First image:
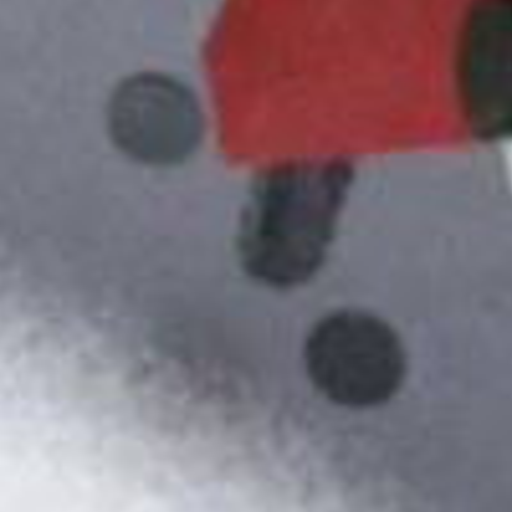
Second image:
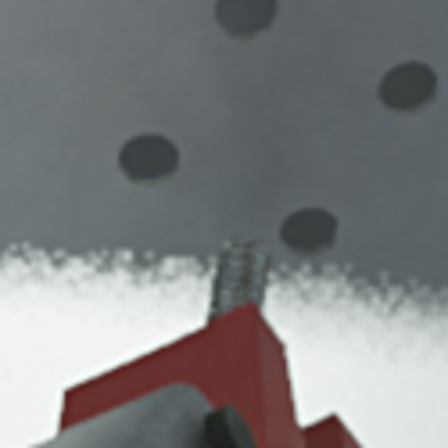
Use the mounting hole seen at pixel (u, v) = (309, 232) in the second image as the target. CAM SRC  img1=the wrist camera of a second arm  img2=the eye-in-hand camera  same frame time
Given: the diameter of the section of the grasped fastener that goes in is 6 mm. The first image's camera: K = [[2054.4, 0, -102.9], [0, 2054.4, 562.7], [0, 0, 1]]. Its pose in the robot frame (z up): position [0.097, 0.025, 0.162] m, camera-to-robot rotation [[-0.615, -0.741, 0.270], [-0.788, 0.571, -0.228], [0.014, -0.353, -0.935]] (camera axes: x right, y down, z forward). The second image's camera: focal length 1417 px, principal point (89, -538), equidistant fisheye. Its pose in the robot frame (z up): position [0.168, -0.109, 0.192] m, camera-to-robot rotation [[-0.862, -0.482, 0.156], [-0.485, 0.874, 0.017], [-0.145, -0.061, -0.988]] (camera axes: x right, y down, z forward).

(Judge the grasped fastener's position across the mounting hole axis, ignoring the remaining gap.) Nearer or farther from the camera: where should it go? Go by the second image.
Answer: farther
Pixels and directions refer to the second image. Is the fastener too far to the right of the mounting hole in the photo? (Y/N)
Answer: N
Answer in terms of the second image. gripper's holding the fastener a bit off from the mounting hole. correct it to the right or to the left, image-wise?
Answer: to the right
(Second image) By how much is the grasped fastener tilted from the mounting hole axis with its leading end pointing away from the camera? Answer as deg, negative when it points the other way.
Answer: 2
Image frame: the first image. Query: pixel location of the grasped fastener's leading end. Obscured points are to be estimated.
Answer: (280, 250)
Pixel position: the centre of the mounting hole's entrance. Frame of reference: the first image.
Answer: (355, 358)
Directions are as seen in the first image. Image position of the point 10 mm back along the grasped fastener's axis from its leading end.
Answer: (302, 174)
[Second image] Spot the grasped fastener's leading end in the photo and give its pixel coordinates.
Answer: (244, 255)
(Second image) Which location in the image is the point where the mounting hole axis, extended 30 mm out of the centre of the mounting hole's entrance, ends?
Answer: (342, 379)
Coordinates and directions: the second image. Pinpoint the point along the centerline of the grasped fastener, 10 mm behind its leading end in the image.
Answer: (236, 302)
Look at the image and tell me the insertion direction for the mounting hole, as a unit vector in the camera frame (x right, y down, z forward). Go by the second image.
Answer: [0.03, 0.00, 1.00]
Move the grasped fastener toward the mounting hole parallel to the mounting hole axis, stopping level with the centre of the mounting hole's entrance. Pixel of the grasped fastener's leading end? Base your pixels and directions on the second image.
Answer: (240, 224)
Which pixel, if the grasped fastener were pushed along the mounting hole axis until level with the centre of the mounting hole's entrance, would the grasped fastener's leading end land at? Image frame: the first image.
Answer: (251, 291)
